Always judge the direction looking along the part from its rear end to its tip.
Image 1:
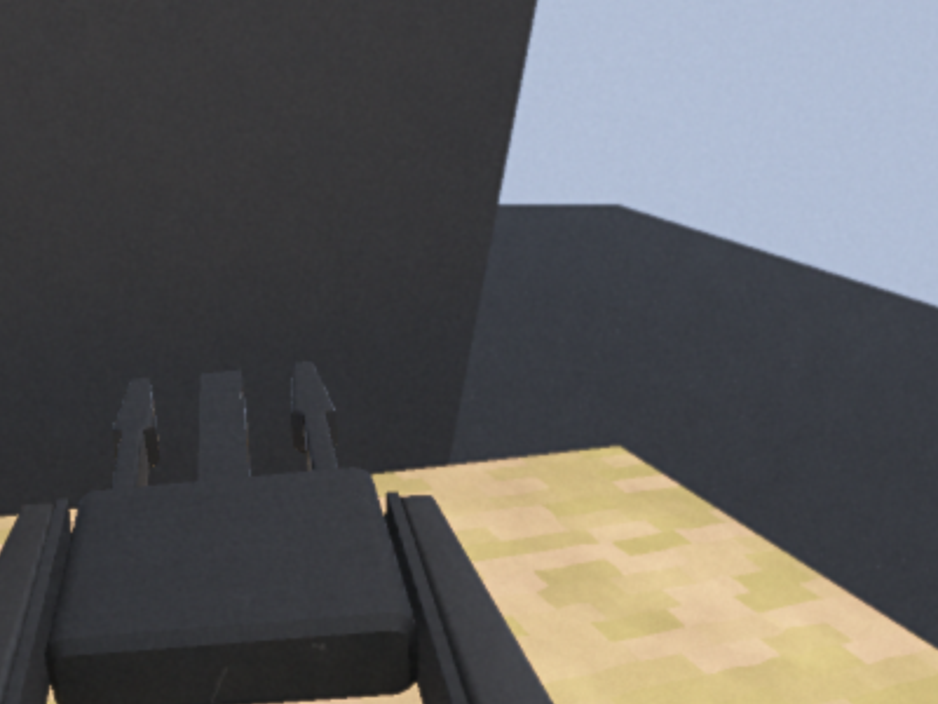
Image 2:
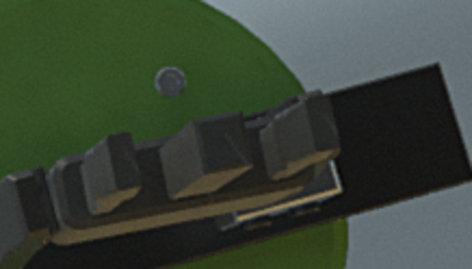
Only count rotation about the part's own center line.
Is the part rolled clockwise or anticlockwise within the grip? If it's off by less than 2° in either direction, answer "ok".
Anticlockwise
